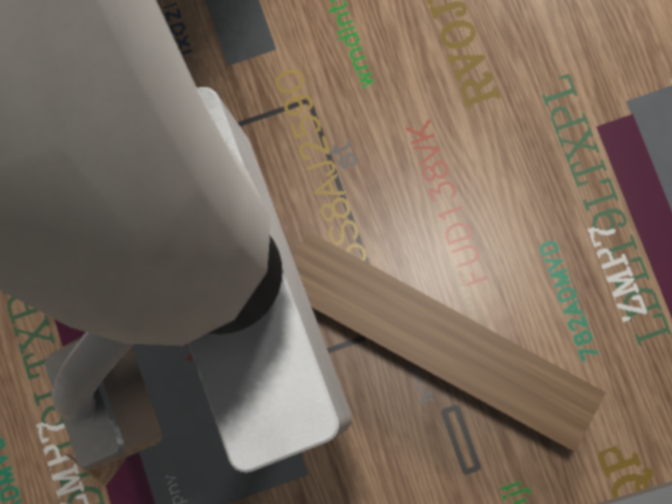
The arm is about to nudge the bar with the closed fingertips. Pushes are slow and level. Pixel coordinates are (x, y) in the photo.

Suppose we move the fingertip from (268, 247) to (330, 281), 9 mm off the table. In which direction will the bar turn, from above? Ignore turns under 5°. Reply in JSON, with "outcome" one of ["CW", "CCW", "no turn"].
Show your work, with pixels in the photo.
In the photo, it goes mostly right.
The center of mass is at (439, 341).
The push's line passes through the center of mass.
Pushing right, through the center of mass, slides it with almost no turn.
Answer: {"outcome": "no turn"}
